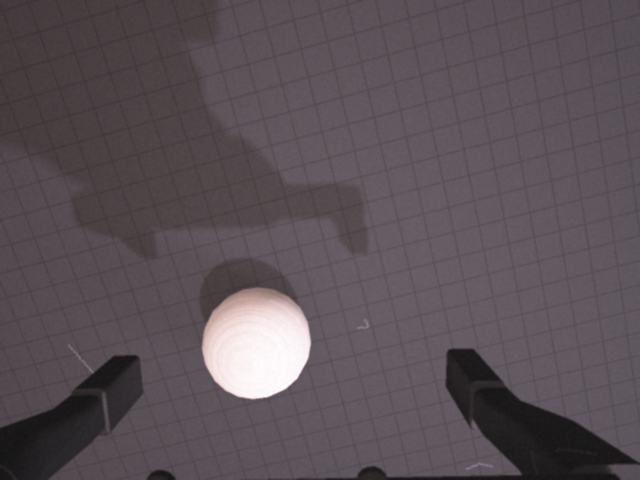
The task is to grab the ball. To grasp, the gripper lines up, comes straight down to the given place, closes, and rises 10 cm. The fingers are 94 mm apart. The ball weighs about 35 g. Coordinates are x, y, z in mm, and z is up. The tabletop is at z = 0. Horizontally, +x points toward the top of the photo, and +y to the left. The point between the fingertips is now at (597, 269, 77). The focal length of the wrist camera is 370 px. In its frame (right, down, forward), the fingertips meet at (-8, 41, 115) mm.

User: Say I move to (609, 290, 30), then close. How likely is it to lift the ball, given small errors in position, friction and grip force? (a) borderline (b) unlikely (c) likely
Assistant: b

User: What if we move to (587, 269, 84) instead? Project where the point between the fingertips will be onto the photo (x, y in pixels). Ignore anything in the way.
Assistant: (292, 416)

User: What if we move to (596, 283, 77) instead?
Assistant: (247, 374)

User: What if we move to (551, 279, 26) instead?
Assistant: (280, 409)

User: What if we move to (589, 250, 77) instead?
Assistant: (352, 396)

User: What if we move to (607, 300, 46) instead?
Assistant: (218, 306)
